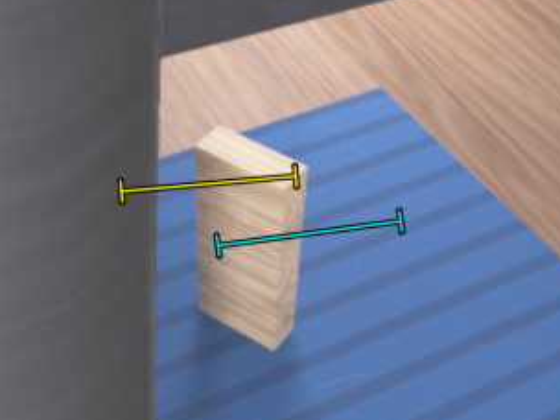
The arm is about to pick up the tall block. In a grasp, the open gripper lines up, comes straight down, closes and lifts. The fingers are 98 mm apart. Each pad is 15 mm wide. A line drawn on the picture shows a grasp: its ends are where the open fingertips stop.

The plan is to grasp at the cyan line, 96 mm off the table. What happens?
A finger catches its edge, and pushes it aside.
